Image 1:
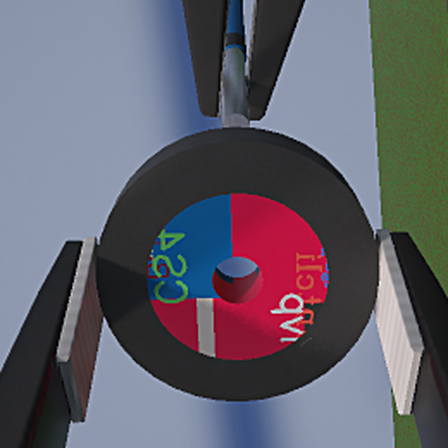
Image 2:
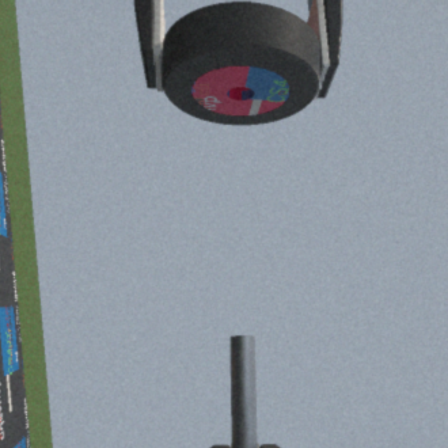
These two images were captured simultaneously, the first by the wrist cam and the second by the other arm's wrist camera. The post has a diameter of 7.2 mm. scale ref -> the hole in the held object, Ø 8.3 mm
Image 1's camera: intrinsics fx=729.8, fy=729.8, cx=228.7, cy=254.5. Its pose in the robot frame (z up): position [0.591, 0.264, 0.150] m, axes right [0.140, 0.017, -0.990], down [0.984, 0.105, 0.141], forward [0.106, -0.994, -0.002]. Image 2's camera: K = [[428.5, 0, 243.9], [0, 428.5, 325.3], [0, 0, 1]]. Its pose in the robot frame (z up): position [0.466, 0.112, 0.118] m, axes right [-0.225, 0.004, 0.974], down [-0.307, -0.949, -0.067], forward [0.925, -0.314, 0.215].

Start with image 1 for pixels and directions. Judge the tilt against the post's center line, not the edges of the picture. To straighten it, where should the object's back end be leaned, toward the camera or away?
It should be leaned away from the camera.
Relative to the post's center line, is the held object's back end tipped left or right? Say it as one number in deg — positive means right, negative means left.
0
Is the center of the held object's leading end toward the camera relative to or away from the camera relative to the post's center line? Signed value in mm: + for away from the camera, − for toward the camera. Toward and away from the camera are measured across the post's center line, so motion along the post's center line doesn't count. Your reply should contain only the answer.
-4.2
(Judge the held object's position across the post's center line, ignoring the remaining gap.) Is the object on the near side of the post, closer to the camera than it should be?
Yes
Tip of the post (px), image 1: (236, 127)
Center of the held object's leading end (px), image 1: (237, 255)
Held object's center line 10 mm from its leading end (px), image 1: (237, 278)
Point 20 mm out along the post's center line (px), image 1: (237, 157)
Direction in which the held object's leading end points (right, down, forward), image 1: [0.00, -0.37, 0.93]
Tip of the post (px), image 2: (242, 336)
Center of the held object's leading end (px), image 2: (240, 93)
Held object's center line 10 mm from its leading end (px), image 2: (240, 59)
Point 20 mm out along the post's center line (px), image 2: (240, 268)
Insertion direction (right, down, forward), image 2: [0.02, 0.99, -0.12]
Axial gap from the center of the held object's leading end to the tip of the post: 72.1 mm
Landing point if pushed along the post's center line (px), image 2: (246, 335)
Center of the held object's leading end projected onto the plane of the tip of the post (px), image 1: (233, 111)
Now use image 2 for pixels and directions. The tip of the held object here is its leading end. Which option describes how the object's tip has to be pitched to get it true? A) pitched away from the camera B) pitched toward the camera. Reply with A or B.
B
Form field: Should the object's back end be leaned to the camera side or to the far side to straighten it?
The back end should be leaned 9° to the far side.
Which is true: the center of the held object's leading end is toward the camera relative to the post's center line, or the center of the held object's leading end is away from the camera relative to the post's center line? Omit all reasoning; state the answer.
Toward
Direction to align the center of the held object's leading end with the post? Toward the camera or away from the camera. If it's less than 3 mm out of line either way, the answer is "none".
Away
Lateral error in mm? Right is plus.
1.1 mm
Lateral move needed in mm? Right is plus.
-1.1 mm
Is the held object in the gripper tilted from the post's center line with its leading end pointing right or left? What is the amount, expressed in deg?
1° left
